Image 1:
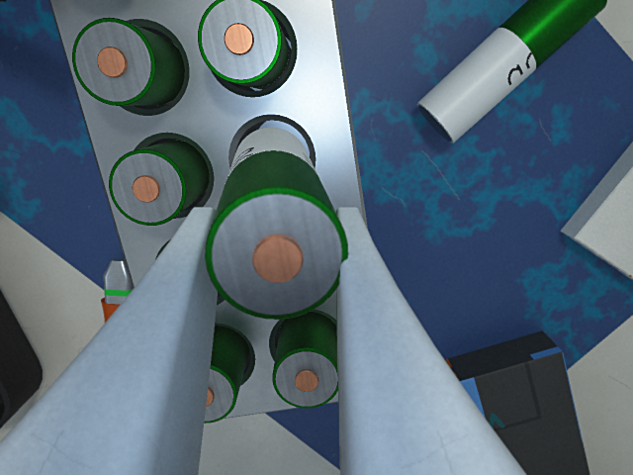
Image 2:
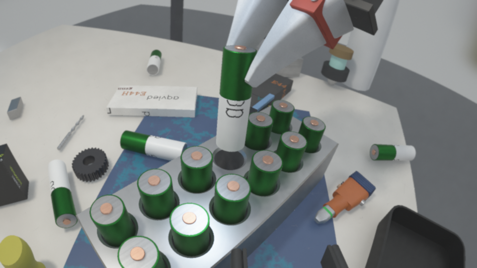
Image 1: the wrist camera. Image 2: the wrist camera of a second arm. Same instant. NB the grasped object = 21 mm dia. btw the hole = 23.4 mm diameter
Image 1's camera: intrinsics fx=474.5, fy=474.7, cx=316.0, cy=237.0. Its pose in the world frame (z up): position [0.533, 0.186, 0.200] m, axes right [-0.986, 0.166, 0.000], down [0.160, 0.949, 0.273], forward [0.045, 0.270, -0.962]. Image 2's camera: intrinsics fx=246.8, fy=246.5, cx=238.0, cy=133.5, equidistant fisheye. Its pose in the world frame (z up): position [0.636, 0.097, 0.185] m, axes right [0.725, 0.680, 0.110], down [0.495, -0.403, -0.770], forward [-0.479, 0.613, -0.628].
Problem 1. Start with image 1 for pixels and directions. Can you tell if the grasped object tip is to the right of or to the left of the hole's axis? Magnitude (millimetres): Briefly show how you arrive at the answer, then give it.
Tip at [271, 164], hole at [272, 159]
Gap along the axis ≈ 13.3 mm
Pushed straight in, it lands at [275, 159]
Its miss has a component of 3.4 px to the right
Scale that way ≈ 3.21 px/mm
Offset = 3.4 / 3.21 = 1.1 mm
So: Right, 1.1 mm
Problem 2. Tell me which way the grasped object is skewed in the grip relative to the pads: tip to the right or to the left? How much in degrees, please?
Left, 6°
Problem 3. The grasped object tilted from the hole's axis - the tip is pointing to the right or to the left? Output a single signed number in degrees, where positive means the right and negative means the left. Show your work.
Tip at [271, 164]
50 mm back along its center line: [275, 216]
If it were straight, that would be at [247, 199]
The difference has a component of 27.4 px to the right
At about 5.43 px/mm, that's 27.4 / 5.43 = 5.0 mm
Its back end leans asin(5.0 / 50) = 6° that way, so its tip points to the left
So: -6
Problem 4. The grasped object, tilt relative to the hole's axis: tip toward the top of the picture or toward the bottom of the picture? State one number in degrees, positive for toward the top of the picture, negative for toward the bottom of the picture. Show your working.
Tip at [271, 164]
50 mm back along its center line: [275, 216]
If it were straight, that would be at [247, 199]
The difference has a component of 17.9 px toward the bottom of the picture
At about 5.33 px/mm, that's 17.9 / 5.33 = 3.4 mm
Its back end leans asin(3.4 / 50) = 4° that way, so its tip points toward the top of the picture
So: 4
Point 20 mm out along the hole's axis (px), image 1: [265, 167]
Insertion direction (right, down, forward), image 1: [0.00, -0.27, 0.96]
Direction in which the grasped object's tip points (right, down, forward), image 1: [-0.10, -0.34, 0.94]
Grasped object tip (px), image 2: [230, 143]
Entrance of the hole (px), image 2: [229, 157]
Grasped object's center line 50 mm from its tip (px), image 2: [237, 78]
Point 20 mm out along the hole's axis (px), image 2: [231, 137]
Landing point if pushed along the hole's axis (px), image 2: [228, 156]
